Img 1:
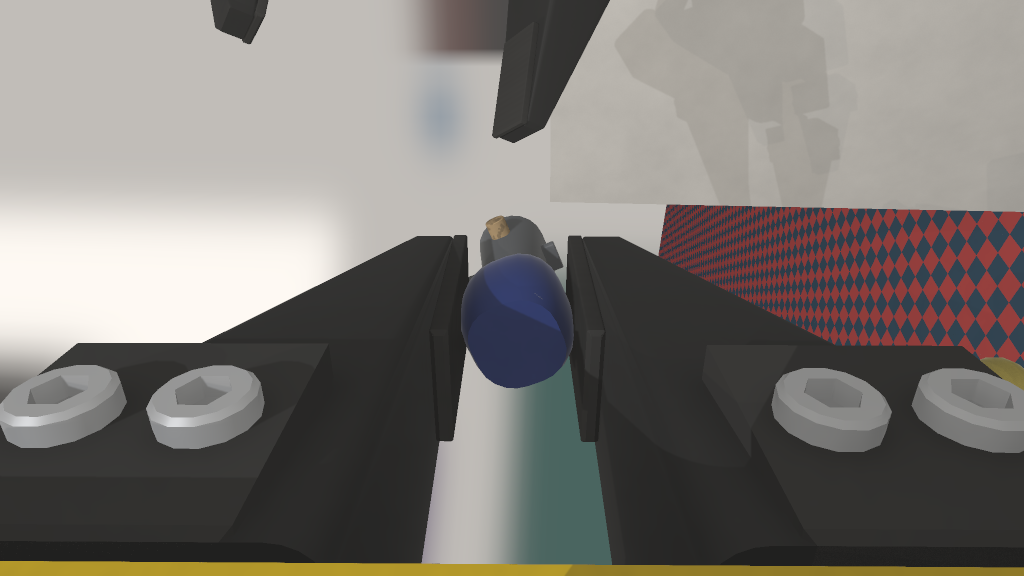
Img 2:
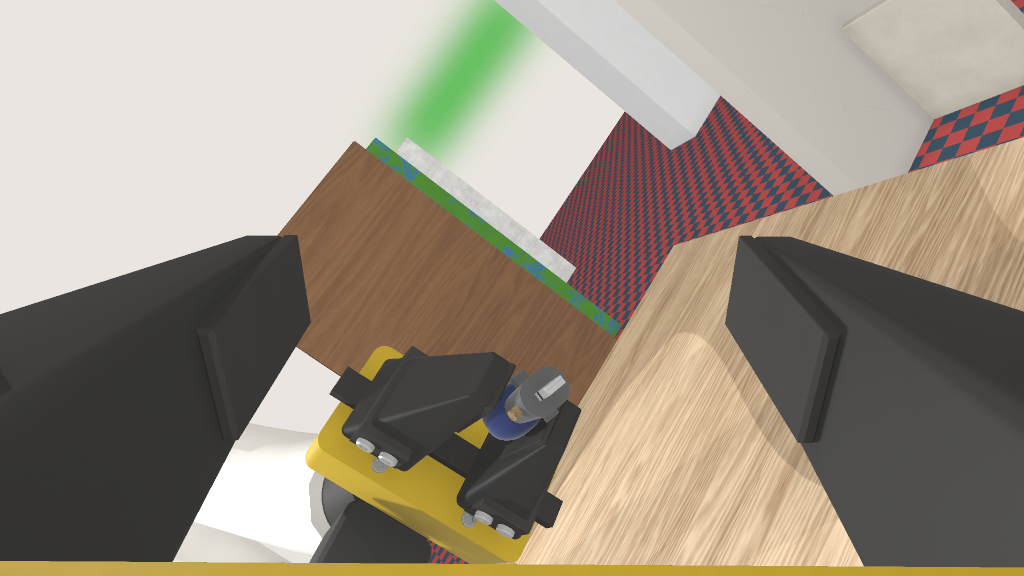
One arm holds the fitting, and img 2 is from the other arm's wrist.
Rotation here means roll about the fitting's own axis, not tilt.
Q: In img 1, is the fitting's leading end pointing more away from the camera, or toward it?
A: away

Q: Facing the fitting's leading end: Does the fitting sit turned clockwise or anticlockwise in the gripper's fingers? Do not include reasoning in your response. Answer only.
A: clockwise

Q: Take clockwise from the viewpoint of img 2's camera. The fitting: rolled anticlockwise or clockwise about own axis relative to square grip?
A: clockwise

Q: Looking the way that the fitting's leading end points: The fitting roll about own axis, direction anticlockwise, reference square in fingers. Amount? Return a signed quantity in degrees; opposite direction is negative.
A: +23
